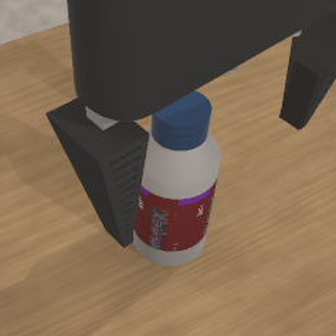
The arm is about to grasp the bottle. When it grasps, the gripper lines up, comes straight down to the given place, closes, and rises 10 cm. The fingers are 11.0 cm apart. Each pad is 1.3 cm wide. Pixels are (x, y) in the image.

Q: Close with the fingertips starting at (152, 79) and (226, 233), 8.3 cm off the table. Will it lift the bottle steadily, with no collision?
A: Yes
